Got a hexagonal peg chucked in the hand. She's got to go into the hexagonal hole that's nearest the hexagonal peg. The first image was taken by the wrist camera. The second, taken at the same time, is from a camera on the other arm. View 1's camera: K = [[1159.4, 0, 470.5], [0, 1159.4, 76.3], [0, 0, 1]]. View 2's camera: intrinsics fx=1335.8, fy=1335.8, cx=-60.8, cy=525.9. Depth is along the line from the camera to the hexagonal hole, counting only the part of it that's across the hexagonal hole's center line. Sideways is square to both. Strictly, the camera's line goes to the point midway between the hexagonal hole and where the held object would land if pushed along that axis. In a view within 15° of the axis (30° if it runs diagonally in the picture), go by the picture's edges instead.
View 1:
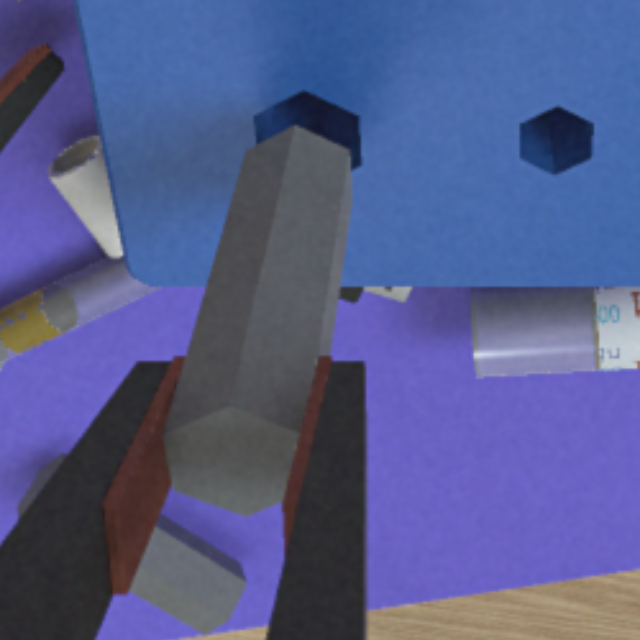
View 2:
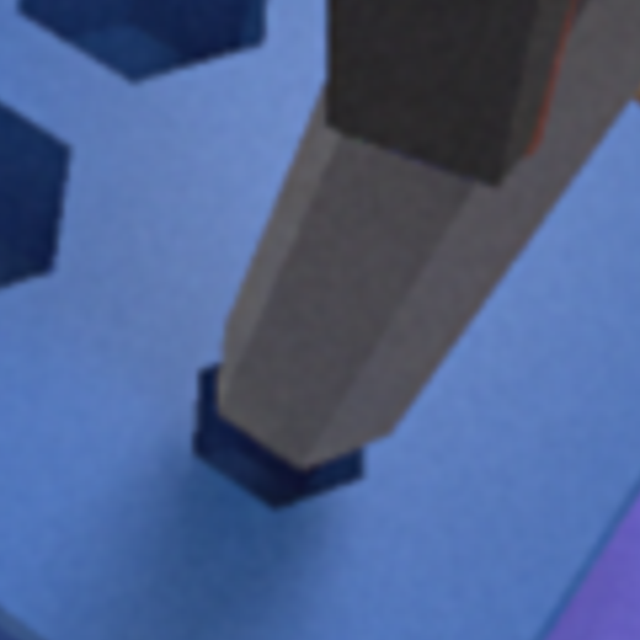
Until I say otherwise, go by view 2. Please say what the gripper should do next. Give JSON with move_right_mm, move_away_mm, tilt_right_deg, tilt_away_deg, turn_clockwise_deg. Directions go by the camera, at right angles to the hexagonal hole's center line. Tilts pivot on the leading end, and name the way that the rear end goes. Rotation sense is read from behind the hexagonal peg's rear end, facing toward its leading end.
{"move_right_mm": -0.2, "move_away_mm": 0.3, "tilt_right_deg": 0, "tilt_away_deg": 0, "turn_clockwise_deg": 0}
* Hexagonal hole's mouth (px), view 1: (308, 141)
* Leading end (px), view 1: (300, 174)
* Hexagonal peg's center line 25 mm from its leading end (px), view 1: (281, 259)
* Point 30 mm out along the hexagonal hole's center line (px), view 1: (287, 236)
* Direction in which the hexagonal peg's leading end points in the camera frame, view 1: [0.00, -0.51, 0.86]
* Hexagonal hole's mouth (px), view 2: (280, 423)
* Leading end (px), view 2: (305, 380)
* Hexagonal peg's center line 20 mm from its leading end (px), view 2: (360, 280)
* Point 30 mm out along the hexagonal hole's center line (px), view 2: (356, 282)
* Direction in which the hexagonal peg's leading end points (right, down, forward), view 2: [-0.03, 0.40, 0.91]
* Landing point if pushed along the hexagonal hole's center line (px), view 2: (280, 426)
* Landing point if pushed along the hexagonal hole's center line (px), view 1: (306, 142)
